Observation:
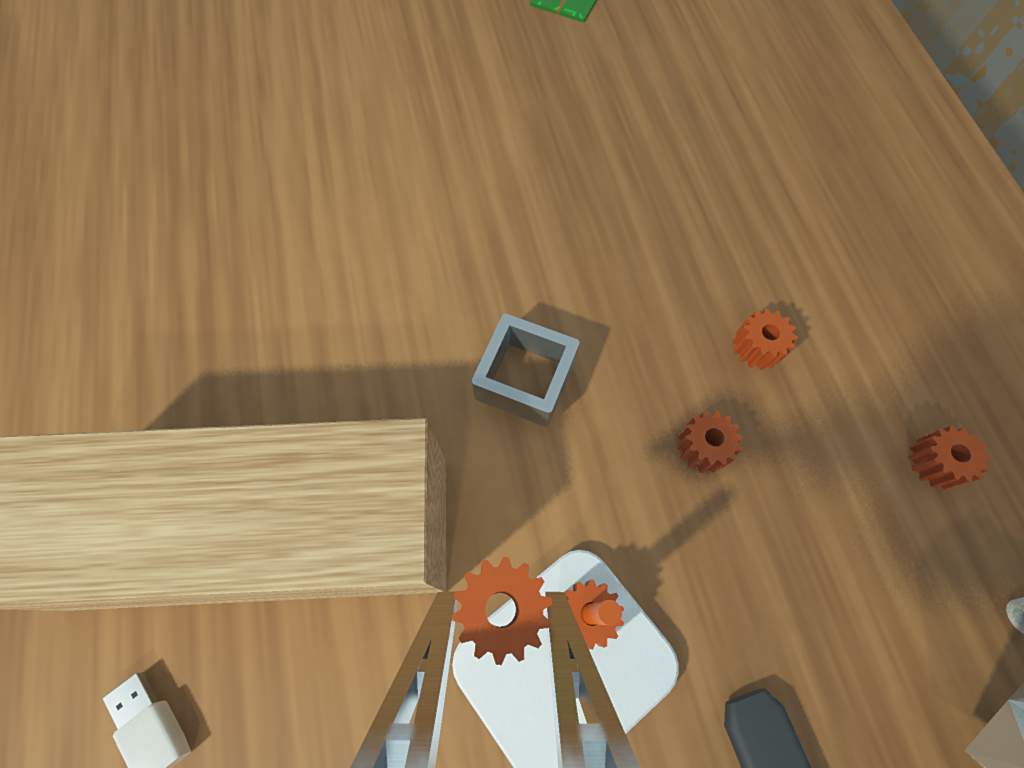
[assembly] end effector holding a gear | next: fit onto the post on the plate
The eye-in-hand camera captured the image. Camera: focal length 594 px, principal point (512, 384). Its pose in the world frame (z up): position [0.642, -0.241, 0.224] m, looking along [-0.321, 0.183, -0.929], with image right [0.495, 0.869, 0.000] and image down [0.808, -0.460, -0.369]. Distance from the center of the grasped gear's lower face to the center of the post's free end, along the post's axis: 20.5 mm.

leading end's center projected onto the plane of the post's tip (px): (501, 610)
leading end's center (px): (499, 609)
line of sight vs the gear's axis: 2°
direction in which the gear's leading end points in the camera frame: [-0.06, 0.35, 0.93]

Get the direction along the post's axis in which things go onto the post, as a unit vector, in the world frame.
[0.00, 0.00, -1.00]

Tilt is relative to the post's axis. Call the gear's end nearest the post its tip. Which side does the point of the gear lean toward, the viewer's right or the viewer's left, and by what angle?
The viewer's left, 3°

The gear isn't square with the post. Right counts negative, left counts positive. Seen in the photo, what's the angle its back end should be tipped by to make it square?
3°
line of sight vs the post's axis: 9°

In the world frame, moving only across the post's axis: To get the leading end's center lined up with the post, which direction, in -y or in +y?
+y
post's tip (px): (610, 612)
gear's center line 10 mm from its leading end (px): (501, 609)

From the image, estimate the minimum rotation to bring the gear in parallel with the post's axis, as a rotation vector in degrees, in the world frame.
[2, -2, 0]

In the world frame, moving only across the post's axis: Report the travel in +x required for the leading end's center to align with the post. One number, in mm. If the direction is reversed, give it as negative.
+14
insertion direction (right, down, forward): [0.00, 0.37, 0.93]
